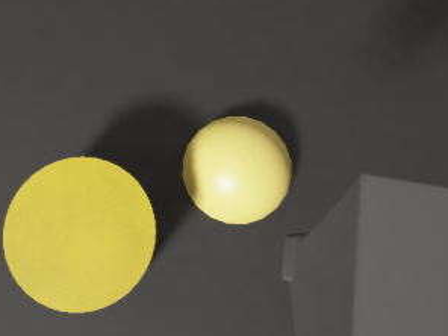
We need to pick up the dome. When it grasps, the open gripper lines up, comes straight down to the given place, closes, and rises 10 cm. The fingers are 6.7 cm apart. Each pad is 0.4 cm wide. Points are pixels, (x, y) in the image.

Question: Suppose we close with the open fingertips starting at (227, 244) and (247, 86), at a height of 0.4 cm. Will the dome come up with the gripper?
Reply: Yes.
